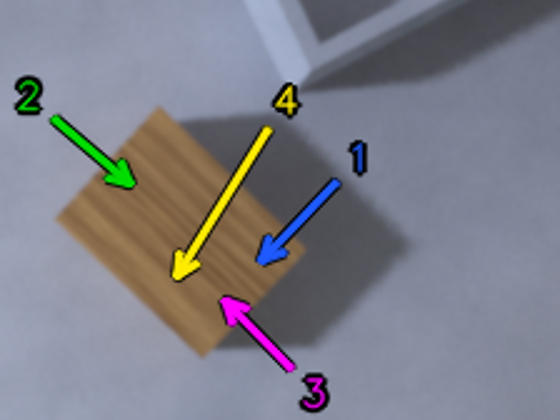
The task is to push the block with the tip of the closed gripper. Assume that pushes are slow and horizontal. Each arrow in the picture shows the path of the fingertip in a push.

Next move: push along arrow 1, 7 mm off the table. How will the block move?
It slides, and turns clockwise by about 25° (seen from above).
